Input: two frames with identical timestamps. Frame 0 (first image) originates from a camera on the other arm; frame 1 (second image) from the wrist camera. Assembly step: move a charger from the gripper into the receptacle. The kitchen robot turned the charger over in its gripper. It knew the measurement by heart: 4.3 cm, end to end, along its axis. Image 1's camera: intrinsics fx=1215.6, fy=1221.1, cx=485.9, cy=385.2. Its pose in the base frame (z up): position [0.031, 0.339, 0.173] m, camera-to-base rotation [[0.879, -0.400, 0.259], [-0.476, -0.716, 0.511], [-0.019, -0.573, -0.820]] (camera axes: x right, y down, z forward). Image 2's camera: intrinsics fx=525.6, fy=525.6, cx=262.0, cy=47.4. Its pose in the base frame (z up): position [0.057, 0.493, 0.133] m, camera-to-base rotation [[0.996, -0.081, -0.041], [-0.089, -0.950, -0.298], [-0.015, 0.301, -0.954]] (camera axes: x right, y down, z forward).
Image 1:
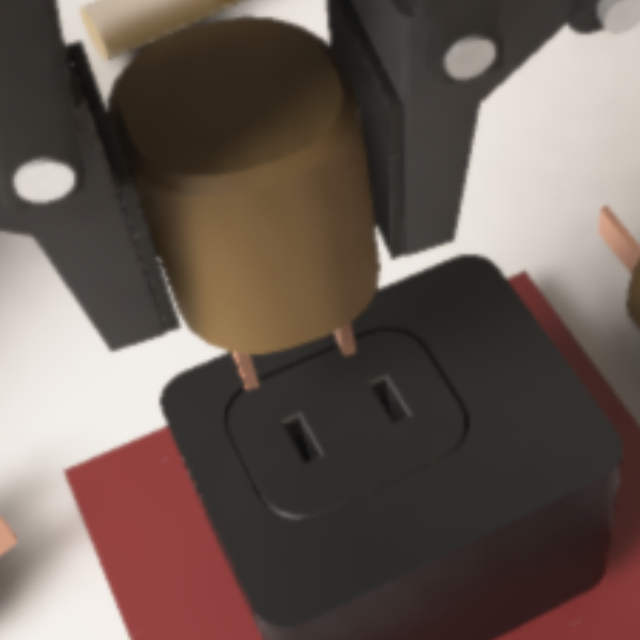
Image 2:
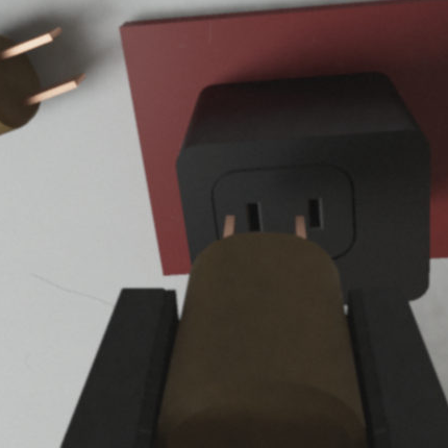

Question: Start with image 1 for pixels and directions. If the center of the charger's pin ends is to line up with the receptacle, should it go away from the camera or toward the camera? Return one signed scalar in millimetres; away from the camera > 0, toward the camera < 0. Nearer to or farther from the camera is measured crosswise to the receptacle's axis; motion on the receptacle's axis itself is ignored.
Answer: -4
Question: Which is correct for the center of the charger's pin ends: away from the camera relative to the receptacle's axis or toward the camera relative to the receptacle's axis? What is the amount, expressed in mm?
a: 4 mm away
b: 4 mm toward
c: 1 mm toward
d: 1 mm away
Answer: a
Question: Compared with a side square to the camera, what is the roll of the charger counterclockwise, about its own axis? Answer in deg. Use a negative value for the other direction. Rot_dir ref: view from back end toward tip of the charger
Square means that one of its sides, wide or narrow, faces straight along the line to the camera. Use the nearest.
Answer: +7
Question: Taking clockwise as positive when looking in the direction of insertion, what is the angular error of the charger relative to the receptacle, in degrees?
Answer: 5°
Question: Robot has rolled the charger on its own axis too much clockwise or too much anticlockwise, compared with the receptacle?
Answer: clockwise
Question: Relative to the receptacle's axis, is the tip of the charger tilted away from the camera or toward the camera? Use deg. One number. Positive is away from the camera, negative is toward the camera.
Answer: 0
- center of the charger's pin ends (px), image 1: (294, 354)
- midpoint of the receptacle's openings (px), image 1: (346, 418)
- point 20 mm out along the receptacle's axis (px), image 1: (327, 325)
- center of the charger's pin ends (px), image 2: (265, 229)
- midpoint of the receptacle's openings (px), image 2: (284, 216)
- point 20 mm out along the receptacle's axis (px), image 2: (287, 287)
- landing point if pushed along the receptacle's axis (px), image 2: (265, 196)
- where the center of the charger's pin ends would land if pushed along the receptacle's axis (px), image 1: (306, 401)
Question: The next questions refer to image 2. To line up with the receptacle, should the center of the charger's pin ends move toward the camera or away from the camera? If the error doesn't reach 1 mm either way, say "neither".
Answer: away
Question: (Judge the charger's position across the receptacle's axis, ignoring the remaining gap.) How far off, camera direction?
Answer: 5 mm too close to the camera.
